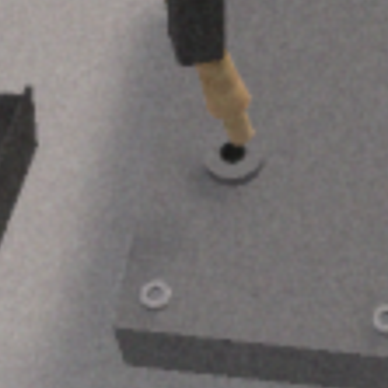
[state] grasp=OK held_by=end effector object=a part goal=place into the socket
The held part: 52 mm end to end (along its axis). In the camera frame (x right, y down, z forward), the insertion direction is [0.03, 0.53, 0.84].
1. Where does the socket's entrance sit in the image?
(232, 152)
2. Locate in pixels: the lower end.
(241, 135)
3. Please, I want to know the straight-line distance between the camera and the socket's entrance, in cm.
26.6 cm
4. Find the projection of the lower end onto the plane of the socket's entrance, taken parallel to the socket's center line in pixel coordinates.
(245, 164)
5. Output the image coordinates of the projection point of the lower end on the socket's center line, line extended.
(227, 122)
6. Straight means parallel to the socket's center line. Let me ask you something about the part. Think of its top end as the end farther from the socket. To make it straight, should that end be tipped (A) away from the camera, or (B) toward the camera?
B
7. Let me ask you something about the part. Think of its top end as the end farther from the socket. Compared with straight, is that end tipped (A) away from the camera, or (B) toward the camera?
A
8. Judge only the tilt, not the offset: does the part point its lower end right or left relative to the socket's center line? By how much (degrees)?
7.5° right
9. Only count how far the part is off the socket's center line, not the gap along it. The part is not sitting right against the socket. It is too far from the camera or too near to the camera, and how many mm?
Too near to the camera, by 2.6 mm.
